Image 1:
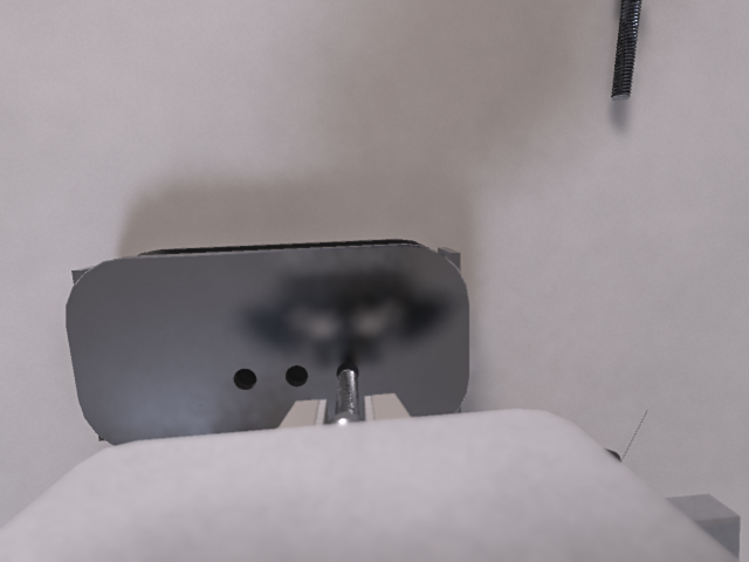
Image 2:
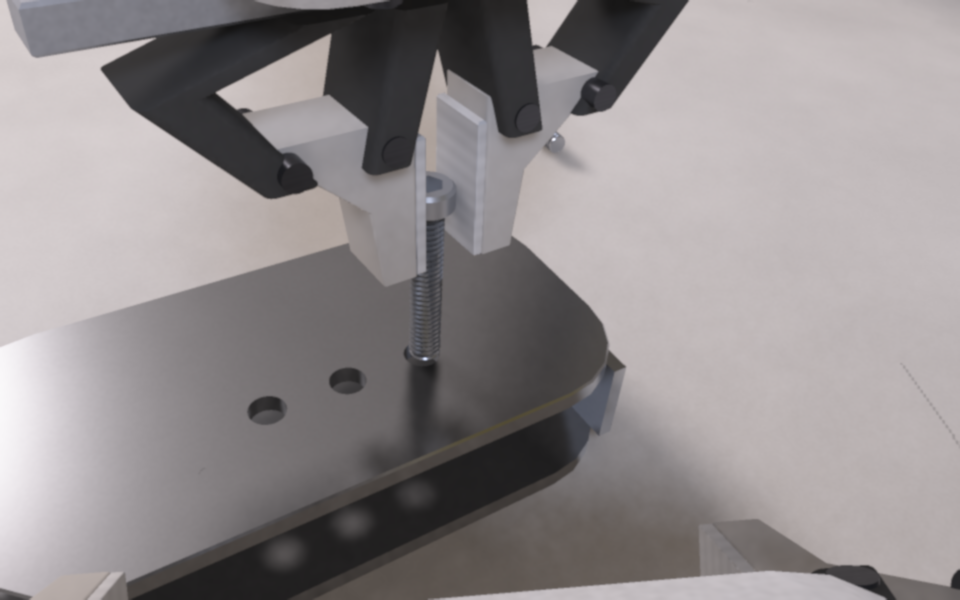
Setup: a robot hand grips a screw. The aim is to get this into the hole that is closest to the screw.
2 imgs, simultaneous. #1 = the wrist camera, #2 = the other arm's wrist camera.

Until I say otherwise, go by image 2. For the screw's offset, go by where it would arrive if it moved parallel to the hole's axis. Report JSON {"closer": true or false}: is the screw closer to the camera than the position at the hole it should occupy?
{"closer": true}
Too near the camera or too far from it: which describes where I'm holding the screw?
Too near the camera.
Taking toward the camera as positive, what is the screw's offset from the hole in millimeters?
1 mm
